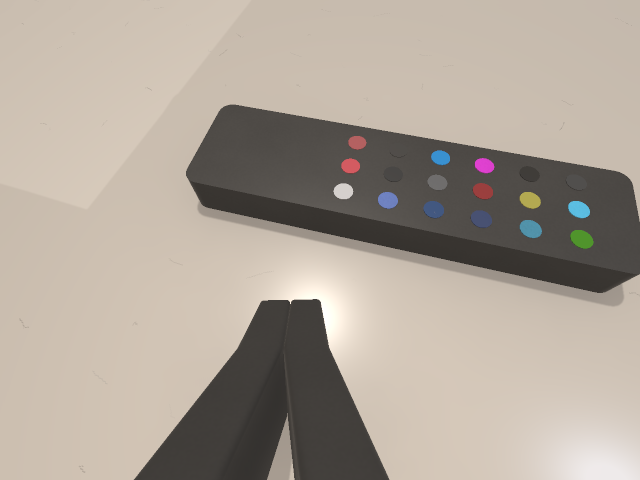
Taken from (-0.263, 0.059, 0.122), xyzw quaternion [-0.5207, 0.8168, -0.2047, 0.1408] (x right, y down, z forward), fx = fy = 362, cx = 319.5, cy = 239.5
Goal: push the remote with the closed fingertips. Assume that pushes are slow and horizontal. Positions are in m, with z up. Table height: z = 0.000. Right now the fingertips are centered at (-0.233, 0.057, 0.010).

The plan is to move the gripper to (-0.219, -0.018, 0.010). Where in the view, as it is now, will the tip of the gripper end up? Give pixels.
(467, 211)

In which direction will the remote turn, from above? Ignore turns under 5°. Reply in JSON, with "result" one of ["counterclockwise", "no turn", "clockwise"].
{"result": "counterclockwise"}

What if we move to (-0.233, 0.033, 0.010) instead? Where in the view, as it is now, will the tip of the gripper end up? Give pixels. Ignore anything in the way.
(360, 301)

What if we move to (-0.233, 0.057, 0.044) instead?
(279, 295)

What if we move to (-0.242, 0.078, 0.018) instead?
(232, 389)
